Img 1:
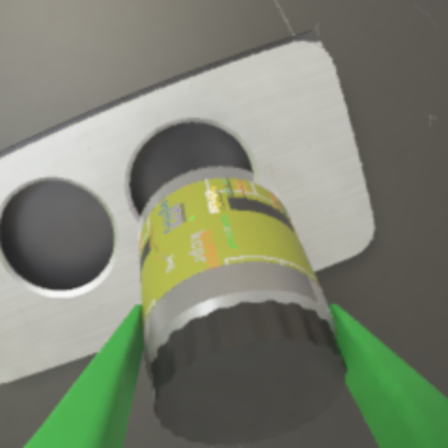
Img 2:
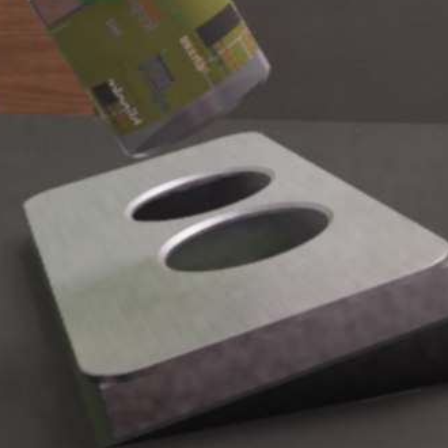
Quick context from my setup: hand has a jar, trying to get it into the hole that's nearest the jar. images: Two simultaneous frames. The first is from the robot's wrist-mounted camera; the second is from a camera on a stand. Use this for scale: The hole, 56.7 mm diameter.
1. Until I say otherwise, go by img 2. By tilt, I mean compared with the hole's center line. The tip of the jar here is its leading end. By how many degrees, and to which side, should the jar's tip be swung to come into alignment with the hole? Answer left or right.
17 degrees, left
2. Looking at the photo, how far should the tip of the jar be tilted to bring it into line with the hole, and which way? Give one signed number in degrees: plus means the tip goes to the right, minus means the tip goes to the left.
-17°
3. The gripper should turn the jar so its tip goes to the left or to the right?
So the tip goes to the left.
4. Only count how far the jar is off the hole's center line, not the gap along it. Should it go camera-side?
No.
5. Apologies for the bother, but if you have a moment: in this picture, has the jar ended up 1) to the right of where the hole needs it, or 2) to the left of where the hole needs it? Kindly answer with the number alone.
2
